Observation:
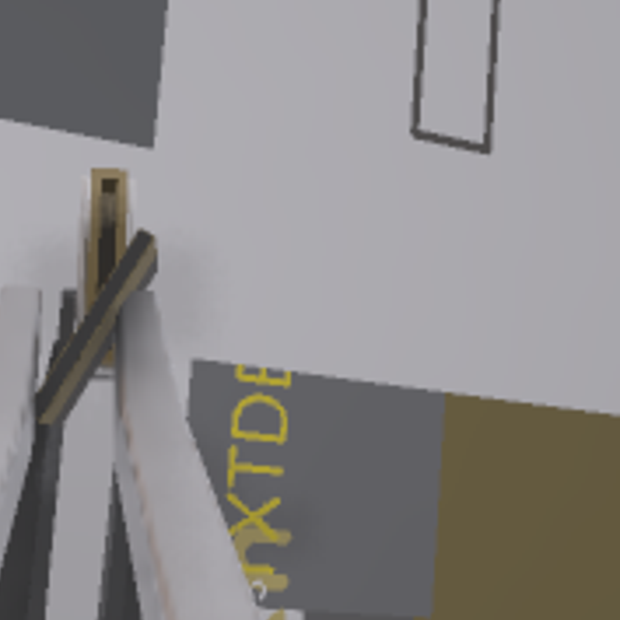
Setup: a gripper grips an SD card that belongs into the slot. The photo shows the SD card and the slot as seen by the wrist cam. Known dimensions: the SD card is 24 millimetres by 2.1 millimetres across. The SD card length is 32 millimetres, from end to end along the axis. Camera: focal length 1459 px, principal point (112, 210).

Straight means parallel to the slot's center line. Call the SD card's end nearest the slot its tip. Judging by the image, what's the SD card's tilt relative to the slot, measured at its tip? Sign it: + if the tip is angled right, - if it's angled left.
3.8°

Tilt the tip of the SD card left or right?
Left

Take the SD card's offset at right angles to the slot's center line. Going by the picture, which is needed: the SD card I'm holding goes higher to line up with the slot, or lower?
higher

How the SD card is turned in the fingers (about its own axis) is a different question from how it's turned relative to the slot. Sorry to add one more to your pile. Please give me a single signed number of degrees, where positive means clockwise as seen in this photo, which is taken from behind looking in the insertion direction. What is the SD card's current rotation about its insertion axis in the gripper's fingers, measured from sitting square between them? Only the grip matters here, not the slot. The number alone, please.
29.5

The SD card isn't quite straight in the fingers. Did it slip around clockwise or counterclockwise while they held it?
It slipped around clockwise, 29.5 degrees.

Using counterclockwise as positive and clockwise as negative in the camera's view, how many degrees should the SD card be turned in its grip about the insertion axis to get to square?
+29.5°

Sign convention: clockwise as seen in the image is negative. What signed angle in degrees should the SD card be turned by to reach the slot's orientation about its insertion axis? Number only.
29.5

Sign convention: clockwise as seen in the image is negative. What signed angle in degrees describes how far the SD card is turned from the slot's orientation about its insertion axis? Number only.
-29.5

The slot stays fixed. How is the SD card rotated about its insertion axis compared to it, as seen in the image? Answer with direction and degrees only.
clockwise 29.5 degrees
